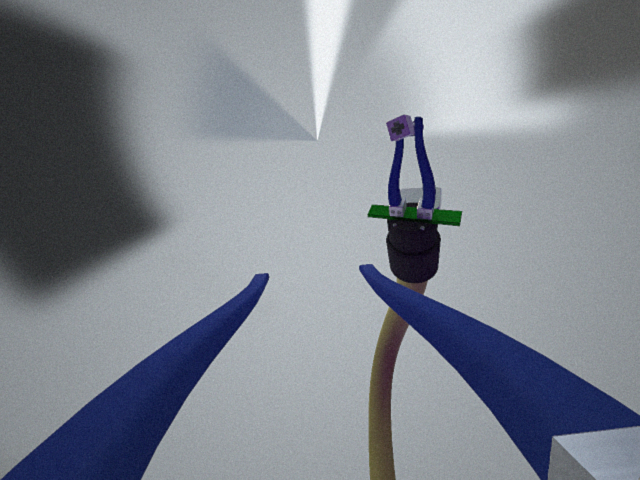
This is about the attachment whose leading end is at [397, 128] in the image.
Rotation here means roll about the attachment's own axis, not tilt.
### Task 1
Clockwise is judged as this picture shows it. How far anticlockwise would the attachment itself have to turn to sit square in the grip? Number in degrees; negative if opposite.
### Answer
-18
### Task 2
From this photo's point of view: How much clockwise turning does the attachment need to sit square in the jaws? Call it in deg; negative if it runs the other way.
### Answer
+18
